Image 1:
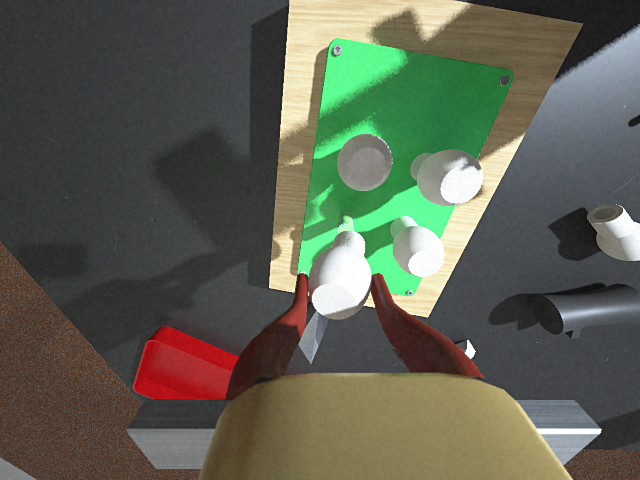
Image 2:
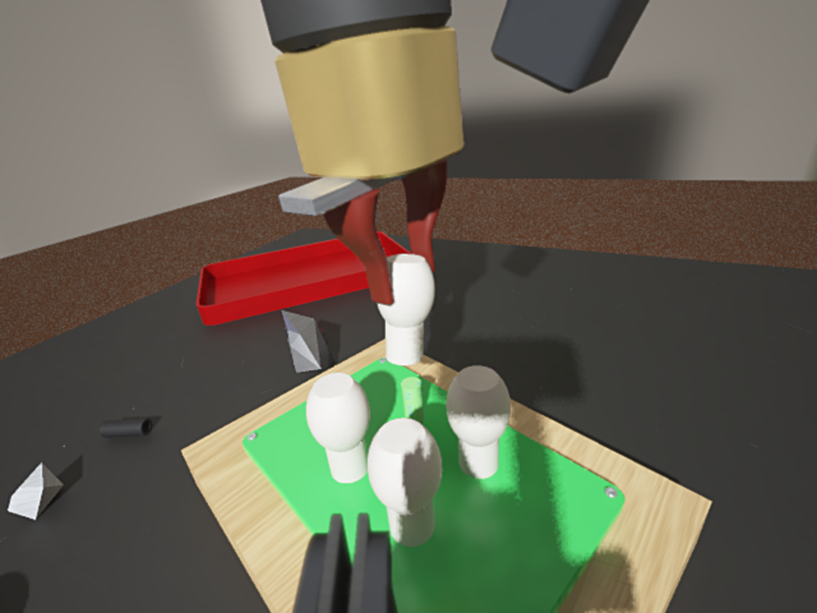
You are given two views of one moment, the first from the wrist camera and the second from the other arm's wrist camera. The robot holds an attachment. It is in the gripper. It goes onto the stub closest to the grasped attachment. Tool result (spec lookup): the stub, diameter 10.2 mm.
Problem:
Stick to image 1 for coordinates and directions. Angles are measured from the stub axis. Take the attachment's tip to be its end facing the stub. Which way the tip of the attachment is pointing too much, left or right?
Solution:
It points too much to the right.

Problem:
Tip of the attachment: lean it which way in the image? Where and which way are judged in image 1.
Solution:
Left

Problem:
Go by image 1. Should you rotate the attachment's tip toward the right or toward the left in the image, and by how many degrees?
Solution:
Toward the left, 8.3°

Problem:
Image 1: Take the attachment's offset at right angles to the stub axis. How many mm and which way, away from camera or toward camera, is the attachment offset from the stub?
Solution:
1.3 mm away from the camera.

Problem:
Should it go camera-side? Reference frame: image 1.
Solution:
Yes.

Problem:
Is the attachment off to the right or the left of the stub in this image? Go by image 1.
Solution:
The right

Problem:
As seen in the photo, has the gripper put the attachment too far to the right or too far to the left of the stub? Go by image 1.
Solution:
It has put it too far to the right.

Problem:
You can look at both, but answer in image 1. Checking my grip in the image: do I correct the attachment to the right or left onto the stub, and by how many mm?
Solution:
Left, 1.5 mm

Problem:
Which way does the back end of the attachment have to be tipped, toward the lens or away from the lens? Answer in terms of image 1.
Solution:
Away from the lens

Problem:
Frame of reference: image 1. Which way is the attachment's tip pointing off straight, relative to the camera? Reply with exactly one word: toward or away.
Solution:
away

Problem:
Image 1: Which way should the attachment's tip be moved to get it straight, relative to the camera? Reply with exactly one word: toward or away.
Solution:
toward
